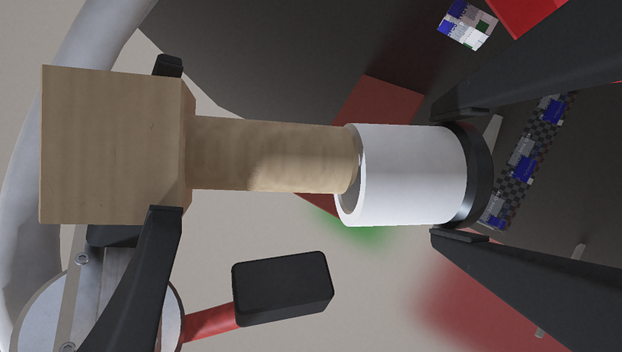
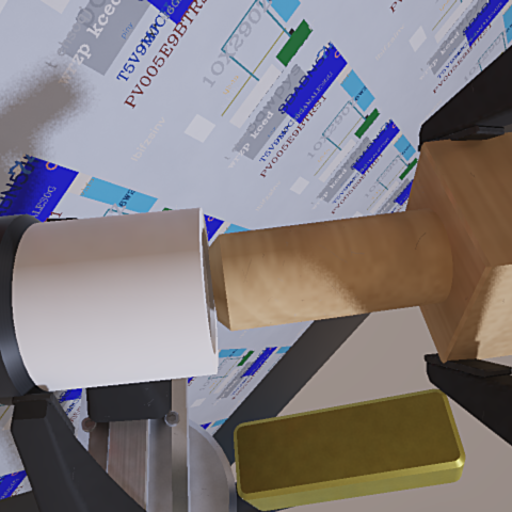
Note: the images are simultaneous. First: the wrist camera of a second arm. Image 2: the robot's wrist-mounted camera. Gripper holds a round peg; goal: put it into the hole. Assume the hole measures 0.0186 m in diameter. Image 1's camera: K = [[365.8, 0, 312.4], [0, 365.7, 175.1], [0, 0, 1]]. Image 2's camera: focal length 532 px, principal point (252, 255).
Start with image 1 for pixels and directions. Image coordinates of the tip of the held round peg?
(350, 161)
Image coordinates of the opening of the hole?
(347, 174)
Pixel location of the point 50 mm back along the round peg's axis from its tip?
(126, 148)
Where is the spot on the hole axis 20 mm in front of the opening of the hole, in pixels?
(268, 174)
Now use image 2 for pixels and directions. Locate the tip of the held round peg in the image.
(213, 284)
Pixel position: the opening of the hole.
(209, 290)
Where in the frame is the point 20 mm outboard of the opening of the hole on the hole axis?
(335, 277)
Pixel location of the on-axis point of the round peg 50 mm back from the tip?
(502, 246)
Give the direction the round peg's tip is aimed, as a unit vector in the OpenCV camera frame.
[-0.99, 0.13, -0.05]
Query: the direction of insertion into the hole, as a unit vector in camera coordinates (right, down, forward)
[-1.00, 0.10, -0.02]
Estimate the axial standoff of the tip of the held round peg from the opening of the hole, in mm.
0.4 mm
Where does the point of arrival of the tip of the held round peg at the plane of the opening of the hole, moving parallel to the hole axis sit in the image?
(210, 284)
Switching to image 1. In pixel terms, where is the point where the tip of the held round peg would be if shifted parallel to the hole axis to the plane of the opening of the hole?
(351, 161)
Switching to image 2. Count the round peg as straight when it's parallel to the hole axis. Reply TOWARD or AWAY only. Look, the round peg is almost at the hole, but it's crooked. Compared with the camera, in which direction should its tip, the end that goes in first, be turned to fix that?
AWAY
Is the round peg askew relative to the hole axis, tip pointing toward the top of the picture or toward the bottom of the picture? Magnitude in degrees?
down, 2°
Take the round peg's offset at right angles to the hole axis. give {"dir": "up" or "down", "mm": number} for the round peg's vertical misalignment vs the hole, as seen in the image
{"dir": "up", "mm": 0.9}
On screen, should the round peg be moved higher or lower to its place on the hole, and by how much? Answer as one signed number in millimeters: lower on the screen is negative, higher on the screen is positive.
-0.9 mm
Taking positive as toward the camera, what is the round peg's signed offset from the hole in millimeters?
-4.8 mm
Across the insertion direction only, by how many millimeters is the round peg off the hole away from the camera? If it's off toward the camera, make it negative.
+4.8 mm
